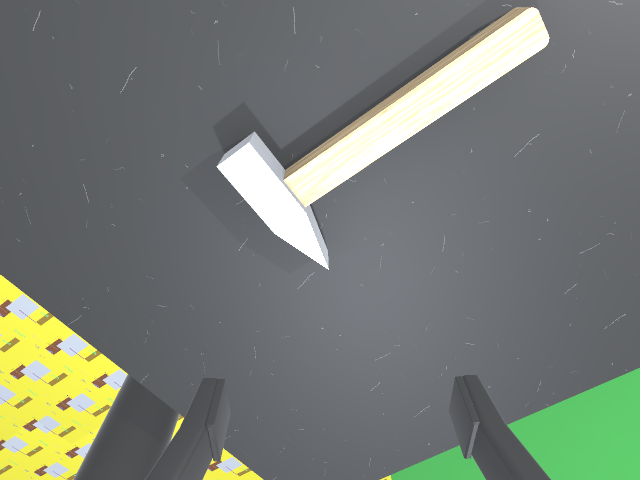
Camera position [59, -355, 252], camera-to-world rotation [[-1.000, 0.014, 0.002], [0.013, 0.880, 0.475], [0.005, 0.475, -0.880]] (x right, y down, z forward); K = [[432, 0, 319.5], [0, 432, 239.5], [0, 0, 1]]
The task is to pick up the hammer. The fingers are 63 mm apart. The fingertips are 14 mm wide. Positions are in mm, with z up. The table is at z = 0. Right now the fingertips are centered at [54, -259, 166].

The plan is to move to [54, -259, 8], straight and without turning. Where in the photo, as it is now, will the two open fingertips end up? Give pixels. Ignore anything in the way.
[275, 189] and [380, 187]

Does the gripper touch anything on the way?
Yes.
